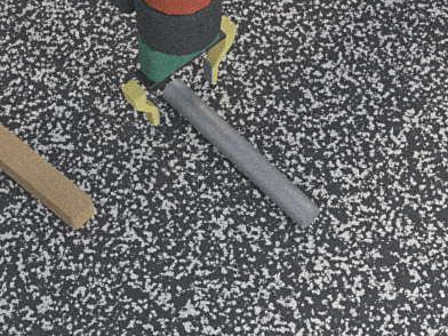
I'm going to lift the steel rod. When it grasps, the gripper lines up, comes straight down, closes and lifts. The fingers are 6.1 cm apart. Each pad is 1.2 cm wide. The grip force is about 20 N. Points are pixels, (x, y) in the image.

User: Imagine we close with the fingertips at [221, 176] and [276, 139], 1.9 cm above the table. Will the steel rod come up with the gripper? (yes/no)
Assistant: no
